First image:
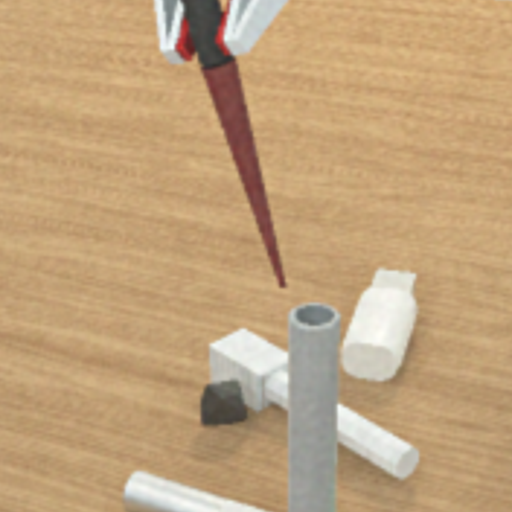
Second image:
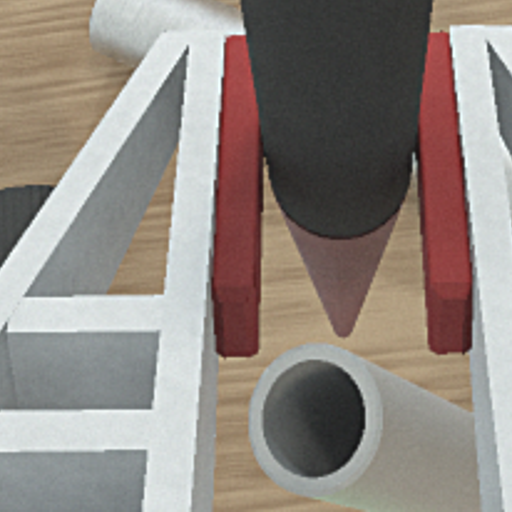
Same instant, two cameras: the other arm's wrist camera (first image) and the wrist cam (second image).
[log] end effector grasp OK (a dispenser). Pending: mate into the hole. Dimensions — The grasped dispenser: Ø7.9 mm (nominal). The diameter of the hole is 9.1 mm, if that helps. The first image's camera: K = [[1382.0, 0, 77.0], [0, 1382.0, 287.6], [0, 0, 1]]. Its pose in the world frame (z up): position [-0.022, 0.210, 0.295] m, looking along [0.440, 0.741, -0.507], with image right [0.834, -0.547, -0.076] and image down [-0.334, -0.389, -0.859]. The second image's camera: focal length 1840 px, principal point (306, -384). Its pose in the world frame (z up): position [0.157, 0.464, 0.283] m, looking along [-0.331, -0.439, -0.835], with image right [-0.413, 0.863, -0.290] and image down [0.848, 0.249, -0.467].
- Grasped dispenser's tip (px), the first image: (283, 287)
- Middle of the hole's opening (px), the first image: (314, 315)
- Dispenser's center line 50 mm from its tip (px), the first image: (223, 81)
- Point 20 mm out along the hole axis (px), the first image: (315, 239)
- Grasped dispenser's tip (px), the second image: (343, 327)
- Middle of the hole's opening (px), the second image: (313, 417)
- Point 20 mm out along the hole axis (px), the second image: (236, 389)
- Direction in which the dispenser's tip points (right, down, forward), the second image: [0.02, 0.50, 0.87]
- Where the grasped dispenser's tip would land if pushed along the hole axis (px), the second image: (373, 343)
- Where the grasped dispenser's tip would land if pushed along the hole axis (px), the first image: (283, 321)

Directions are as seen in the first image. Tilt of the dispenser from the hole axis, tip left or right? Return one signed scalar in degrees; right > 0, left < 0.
14.6

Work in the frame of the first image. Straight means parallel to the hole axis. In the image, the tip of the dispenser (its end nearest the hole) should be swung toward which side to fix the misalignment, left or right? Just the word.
left

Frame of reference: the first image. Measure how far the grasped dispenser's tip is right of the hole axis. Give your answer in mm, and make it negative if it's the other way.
-7.1

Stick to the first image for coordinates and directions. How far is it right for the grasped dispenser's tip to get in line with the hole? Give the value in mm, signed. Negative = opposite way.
7.1

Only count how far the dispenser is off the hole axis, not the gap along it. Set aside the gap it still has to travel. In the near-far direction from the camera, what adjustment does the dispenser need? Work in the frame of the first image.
Move it farther from the camera.

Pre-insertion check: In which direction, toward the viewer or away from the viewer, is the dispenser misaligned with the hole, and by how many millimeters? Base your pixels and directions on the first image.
Toward the viewer, 3.0 mm

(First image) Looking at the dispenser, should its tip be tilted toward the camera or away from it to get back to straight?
away

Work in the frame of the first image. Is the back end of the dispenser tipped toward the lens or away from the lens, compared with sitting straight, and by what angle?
Away from the lens, 5.8°

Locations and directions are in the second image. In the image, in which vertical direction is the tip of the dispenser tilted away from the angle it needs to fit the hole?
Down

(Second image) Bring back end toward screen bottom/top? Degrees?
Toward screen bottom, 6.7°

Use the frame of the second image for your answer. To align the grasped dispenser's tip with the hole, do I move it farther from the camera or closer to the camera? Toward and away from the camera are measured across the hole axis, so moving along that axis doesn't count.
Farther

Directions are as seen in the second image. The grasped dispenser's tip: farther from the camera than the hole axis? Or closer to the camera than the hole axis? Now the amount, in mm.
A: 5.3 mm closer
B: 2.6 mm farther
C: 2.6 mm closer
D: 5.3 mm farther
C
